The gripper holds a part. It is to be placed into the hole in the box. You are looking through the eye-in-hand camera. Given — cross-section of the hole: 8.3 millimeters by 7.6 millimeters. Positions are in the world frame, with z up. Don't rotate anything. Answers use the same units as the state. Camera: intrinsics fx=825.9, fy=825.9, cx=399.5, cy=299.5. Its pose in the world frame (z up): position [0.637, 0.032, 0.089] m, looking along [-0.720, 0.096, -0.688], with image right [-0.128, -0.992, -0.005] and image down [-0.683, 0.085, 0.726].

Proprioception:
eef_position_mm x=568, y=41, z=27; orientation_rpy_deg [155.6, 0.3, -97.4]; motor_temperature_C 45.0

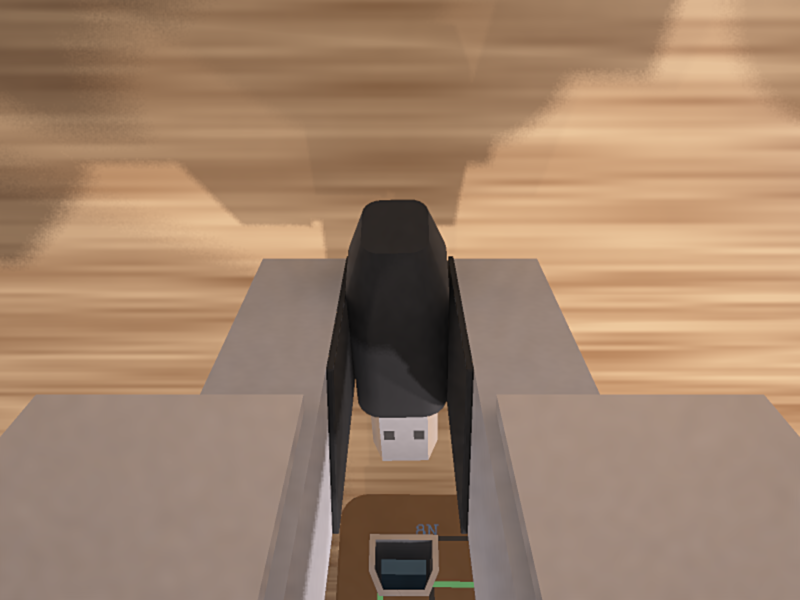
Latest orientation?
[155.6, 0.3, -97.4]

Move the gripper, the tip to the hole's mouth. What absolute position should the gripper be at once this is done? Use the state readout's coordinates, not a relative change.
x=544, y=44, z=32
